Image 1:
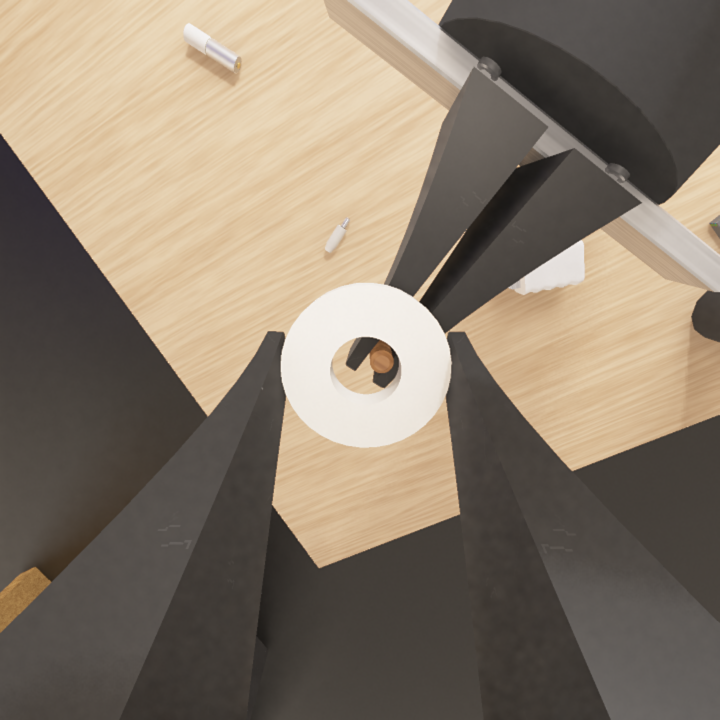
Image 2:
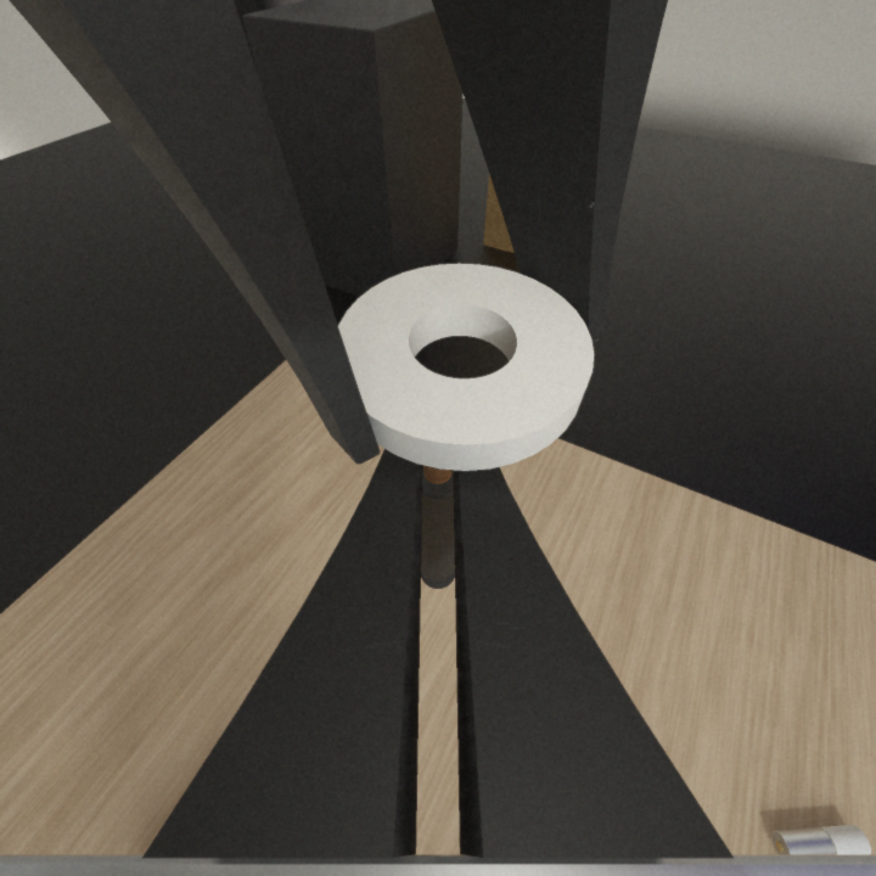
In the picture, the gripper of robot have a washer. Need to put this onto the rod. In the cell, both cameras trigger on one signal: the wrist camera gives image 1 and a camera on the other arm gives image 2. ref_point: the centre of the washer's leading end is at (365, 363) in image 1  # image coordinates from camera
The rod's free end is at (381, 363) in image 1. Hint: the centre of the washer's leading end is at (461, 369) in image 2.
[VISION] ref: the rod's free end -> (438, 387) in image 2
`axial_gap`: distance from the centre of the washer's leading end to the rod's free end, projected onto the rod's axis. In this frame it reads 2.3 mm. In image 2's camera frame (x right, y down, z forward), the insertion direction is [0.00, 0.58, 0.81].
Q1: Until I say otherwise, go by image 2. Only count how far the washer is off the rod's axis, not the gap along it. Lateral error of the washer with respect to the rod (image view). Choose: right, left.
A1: Right
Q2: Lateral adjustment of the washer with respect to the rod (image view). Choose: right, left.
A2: Left
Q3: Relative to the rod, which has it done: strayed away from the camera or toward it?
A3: away
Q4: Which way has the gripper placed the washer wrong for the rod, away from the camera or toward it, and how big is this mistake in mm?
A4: Away from the camera, 1.8 mm.
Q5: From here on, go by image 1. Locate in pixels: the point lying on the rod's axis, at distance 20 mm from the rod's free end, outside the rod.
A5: (386, 391)
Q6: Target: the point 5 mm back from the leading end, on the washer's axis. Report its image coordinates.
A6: (365, 369)
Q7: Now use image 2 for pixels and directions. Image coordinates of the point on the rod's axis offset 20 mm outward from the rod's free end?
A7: (438, 283)
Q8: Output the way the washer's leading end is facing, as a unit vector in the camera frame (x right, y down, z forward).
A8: [0.00, 0.58, 0.81]
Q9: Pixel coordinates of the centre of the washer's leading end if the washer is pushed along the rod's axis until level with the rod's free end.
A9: (460, 379)
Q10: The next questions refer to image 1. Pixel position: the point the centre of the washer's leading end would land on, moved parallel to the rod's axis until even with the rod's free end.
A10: (365, 360)
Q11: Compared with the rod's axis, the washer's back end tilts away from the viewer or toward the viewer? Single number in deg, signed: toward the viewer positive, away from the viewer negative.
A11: -0.1
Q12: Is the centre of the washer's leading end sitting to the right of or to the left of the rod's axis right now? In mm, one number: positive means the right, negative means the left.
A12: -4.0
